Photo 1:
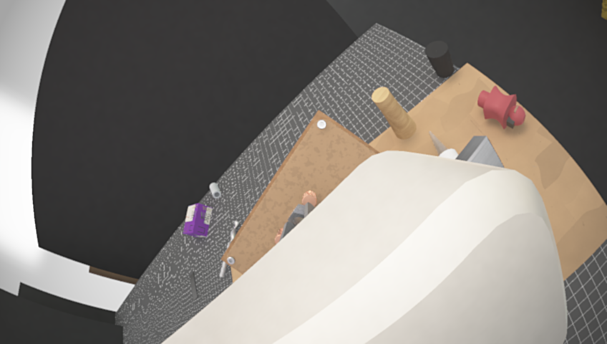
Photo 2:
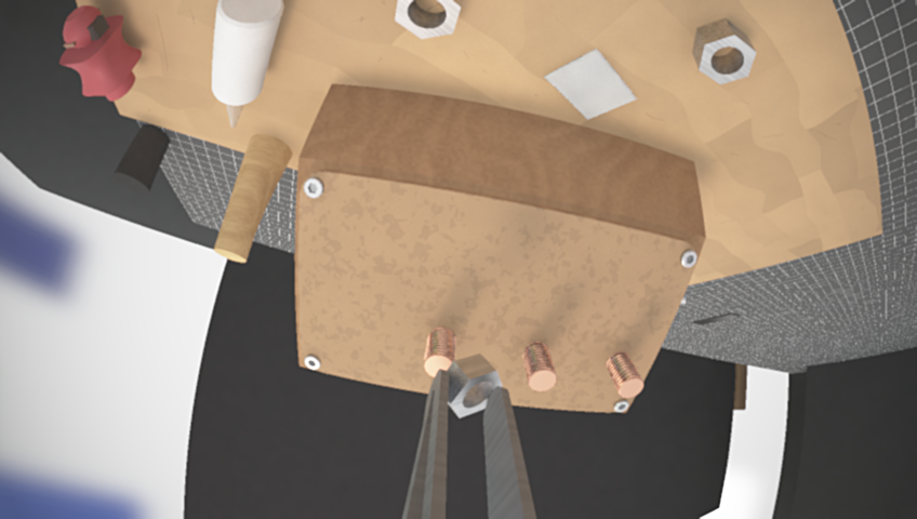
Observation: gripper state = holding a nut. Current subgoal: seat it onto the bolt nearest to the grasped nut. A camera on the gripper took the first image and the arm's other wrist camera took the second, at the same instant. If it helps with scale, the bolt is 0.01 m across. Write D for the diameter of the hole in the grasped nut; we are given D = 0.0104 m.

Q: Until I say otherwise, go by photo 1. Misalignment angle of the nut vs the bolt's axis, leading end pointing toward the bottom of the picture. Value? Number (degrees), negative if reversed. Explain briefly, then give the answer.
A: Leading end at (305, 214)
10 mm back along its center line: (299, 224)
If it were straight, that would be at (305, 218)
The difference has a component of 7.1 px toward the bottom of the picture
At about 1.56 px/mm, that's 7.1 / 1.56 = 4.6 mm
Its back end leans asin(4.6 / 10) = 27° that way, so its leading end points toward the top of the picture
Answer: -27
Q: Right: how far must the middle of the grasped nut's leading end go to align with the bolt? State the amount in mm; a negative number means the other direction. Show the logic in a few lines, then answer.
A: Leading end at (305, 214), bolt at (309, 202)
Gap along the axis ≈ 5.8 mm
Pushed straight on, it lands at (306, 212)
Its miss has a component of 3.0 px left
Scale that way ≈ 1.5 px/mm
Offset = 3.0 / 1.5 = 2.0 mm
Answer: 2.0
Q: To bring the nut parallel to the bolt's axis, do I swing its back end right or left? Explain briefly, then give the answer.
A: Leading end at (305, 214)
10 mm back along its center line: (299, 224)
If it were straight, that would be at (305, 218)
The difference has a component of 5.6 px left
At about 1.64 px/mm, that's 5.6 / 1.64 = 3.4 mm
Its back end leans asin(3.4 / 10) = 20° that way, so its leading end points right
Answer: right
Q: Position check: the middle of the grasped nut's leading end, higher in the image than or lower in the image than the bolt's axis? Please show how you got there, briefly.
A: Leading end at (305, 214), bolt at (309, 202)
Gap along the axis ≈ 5.8 mm
Pushed straight on, it lands at (306, 212)
Its miss has a component of 10.3 px toward the bottom of the picture
Scale that way ≈ 1.46 px/mm
Offset = 10.3 / 1.46 = 7.1 mm
Answer: lower
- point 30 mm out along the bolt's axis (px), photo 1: (307, 213)
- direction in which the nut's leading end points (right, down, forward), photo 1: [0.38, -0.52, 0.76]
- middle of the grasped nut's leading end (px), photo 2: (461, 376)
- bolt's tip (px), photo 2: (439, 367)
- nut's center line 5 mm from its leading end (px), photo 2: (470, 387)
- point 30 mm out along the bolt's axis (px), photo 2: (430, 439)
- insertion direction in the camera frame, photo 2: [0.03, -0.37, 0.93]
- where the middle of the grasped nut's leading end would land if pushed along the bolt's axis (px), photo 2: (462, 364)
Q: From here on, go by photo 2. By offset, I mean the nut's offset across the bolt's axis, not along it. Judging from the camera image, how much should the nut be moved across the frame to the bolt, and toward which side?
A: 7.1 mm toward the left
